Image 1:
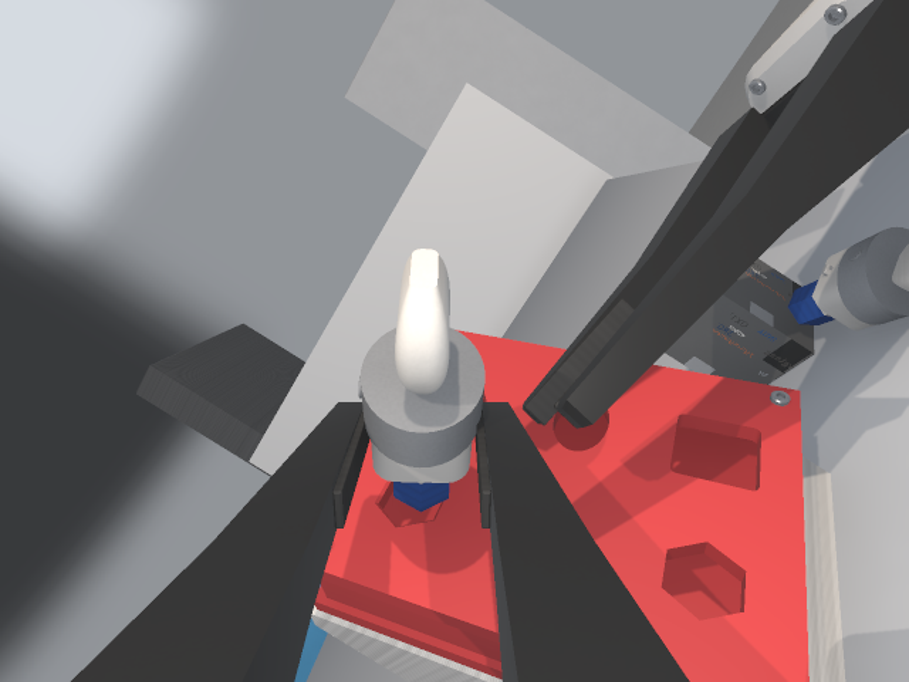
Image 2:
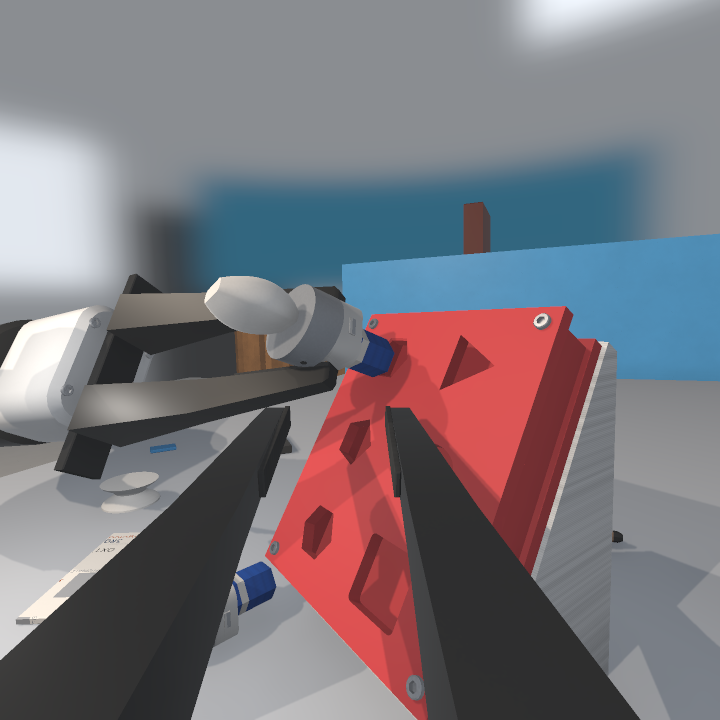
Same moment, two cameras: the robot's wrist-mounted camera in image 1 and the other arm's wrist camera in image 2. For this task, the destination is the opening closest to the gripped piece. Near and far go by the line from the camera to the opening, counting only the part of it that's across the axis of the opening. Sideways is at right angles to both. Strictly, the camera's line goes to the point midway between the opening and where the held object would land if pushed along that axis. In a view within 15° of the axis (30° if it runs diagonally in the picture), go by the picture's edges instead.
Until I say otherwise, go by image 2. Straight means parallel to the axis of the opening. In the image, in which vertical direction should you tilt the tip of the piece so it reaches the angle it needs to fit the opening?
Down
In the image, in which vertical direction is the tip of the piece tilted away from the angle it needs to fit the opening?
Up
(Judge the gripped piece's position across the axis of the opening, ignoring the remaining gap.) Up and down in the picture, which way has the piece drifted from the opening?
Down
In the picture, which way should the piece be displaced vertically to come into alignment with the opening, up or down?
Up
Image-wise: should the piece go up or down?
Up
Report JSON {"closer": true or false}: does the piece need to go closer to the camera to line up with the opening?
{"closer": false}
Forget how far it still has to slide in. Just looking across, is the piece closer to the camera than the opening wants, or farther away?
closer
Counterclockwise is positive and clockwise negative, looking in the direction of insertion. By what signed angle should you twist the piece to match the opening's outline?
-21.8°
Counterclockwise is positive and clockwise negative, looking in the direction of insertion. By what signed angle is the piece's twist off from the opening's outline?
+21.8°
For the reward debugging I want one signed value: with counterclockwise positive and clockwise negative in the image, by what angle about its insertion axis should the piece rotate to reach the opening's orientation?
-21.8°
